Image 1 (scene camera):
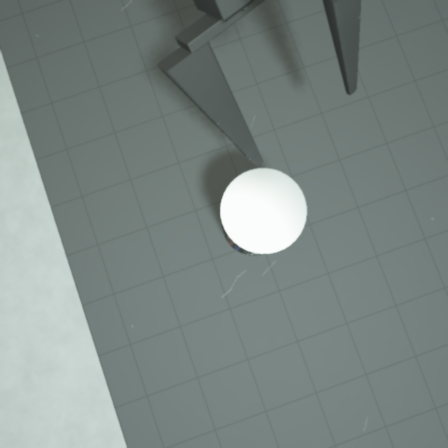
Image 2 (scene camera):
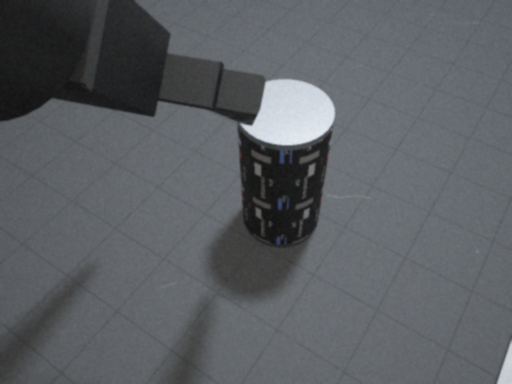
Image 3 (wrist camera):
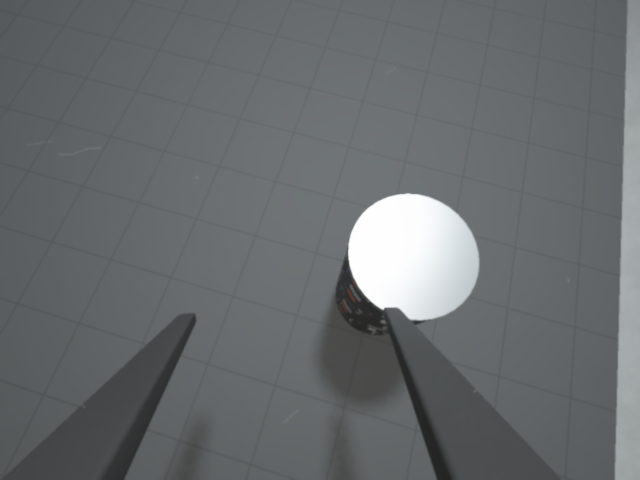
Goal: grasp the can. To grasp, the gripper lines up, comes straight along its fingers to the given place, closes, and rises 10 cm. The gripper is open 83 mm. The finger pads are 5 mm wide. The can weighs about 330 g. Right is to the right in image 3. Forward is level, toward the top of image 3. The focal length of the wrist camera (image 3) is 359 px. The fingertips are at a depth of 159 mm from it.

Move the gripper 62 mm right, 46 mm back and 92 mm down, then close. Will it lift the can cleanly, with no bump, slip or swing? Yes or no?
No

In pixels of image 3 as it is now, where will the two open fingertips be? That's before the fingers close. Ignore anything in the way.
[328, 405] and [455, 400]

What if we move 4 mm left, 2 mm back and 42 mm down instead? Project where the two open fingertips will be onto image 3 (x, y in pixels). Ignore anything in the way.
[212, 330] and [362, 325]

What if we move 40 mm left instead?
[105, 317] and [294, 311]

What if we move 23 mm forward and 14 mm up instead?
[191, 257] and [386, 252]

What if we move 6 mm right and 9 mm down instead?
[214, 319] and [391, 313]

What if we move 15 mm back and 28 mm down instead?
[210, 353] and [374, 347]

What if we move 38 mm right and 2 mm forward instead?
[283, 313] and [468, 307]

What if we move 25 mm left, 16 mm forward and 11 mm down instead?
[153, 285] and [325, 280]
